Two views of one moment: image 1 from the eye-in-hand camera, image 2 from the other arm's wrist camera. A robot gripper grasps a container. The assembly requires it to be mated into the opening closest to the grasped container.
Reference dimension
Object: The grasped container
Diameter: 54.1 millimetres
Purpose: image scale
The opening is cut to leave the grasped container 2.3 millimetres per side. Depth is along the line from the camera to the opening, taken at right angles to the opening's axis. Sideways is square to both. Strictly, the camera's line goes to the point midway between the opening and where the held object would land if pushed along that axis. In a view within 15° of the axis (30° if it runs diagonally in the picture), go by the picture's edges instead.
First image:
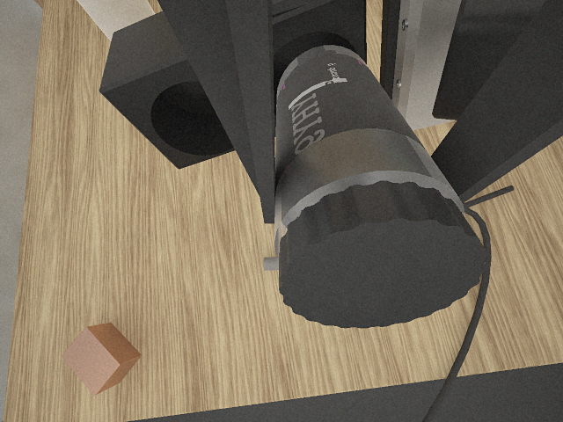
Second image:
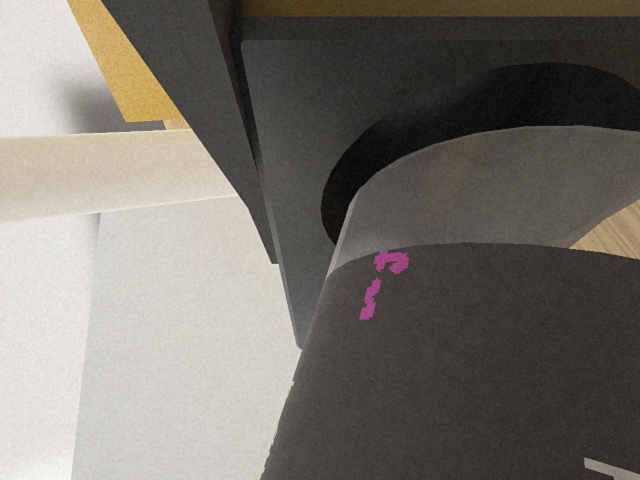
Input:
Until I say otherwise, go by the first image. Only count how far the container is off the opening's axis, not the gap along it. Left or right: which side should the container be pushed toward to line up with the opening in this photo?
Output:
left

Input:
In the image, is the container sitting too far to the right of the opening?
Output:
Yes

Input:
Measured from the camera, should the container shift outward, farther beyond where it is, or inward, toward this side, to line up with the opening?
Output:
Inward

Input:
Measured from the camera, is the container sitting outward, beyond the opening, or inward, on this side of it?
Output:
Outward

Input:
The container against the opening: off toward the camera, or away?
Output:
away

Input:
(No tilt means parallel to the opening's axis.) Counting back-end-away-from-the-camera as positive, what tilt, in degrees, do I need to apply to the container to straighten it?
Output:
17.8 degrees

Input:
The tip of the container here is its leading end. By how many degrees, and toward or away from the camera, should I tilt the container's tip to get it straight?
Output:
17.8 degrees, toward the camera.

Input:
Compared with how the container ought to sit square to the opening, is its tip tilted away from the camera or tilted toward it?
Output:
Away from the camera

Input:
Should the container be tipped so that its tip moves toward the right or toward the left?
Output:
Its tip should move toward the left.
